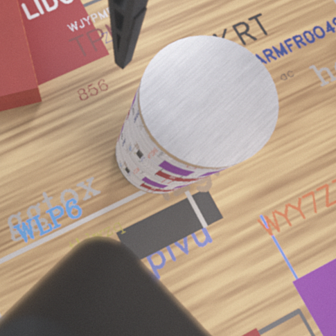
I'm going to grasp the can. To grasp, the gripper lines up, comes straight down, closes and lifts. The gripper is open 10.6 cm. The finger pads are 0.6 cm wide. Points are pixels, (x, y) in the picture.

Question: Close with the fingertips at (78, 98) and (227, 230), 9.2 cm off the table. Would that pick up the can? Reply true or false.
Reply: false
